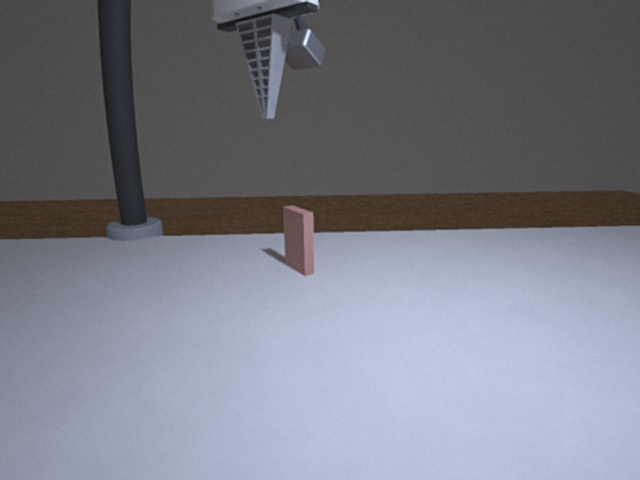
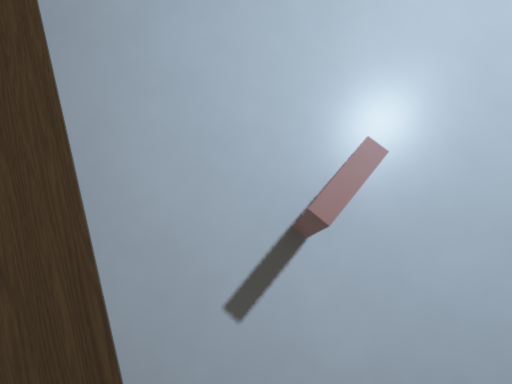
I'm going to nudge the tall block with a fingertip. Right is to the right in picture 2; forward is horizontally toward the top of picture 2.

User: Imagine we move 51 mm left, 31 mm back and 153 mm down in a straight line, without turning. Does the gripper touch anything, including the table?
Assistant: No.
